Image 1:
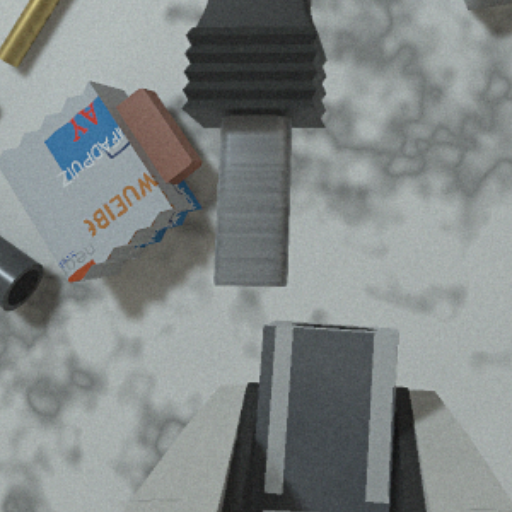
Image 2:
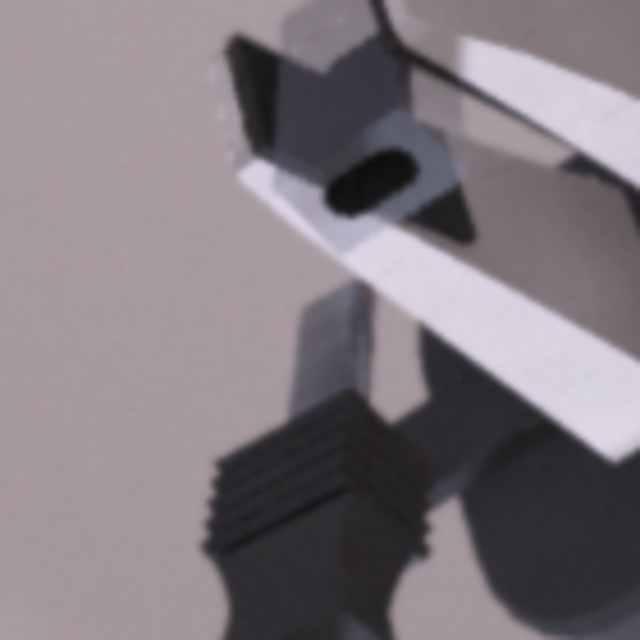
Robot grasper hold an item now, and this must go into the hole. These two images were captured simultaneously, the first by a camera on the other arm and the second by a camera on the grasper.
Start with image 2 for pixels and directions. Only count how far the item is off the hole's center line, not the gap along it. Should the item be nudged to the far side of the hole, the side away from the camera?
No
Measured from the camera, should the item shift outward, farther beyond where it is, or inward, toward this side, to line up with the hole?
Inward
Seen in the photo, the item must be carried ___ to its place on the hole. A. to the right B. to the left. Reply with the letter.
A
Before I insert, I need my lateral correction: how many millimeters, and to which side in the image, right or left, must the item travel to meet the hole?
3.0 mm, right
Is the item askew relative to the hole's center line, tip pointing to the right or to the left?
right
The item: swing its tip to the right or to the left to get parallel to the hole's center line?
left
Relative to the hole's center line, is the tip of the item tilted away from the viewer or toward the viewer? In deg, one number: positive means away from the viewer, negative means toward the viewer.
0
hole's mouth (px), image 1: [333, 327]
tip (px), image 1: [250, 286]
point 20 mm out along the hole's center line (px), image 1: [344, 156]
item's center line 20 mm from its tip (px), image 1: [257, 110]
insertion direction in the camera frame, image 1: [-0.06, 0.98, -0.17]
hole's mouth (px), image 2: [370, 183]
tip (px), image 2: [338, 304]
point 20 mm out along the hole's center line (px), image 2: [373, 341]
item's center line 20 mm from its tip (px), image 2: [322, 473]
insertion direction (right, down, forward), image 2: [0.03, -0.48, 0.88]
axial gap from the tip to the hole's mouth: 4.2 mm
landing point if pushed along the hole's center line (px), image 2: [338, 272]
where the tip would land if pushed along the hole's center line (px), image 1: [247, 325]
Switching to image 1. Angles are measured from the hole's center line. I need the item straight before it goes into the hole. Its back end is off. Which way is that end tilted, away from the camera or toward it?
Away from the camera.
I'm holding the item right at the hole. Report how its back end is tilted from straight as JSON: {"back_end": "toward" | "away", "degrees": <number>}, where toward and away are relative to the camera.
{"back_end": "away", "degrees": 3}
